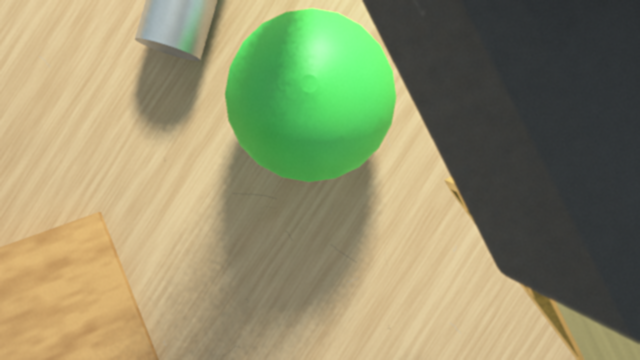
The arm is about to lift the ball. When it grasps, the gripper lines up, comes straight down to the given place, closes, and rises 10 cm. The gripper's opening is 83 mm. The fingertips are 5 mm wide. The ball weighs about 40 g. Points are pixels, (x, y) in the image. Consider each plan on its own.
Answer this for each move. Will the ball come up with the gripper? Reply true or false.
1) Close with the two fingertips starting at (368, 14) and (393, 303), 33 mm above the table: false
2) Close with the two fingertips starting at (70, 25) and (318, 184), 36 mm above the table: false
